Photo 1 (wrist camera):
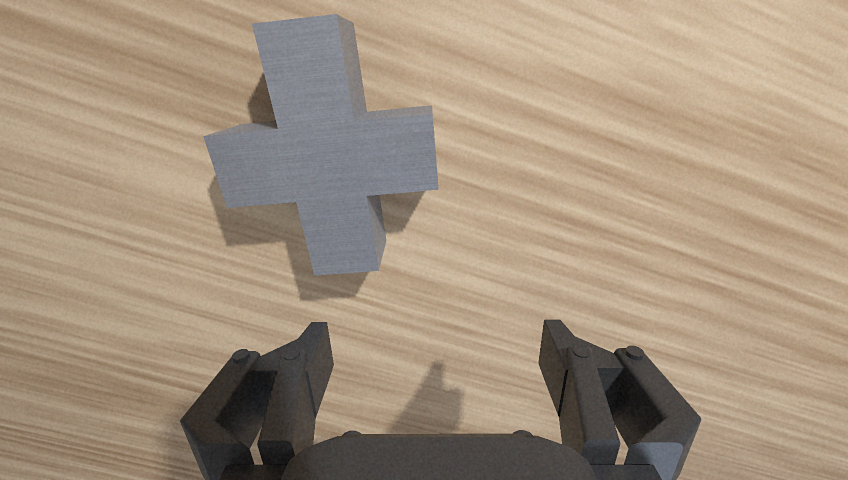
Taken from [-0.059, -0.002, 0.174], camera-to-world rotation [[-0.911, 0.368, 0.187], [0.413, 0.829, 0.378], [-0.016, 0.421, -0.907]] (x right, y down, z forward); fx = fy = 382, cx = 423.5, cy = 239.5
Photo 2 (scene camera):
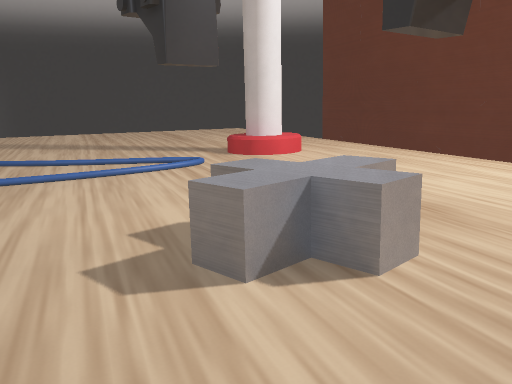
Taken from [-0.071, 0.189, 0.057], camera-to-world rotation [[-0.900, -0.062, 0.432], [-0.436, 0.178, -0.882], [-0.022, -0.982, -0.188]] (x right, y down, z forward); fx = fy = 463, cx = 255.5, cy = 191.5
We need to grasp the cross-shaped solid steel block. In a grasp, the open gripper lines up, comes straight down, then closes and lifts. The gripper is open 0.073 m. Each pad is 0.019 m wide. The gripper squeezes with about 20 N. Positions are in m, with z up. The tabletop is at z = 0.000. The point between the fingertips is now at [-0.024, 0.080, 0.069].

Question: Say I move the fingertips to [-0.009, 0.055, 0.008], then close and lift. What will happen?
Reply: It swings in the fingers, since they grip too far from its center of mass.

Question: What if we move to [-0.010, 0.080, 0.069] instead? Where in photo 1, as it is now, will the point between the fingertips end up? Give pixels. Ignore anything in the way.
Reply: [397, 356]

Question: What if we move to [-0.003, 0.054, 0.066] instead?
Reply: [346, 301]

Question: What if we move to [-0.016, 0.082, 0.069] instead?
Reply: [415, 354]

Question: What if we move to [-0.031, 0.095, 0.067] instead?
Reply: [469, 364]
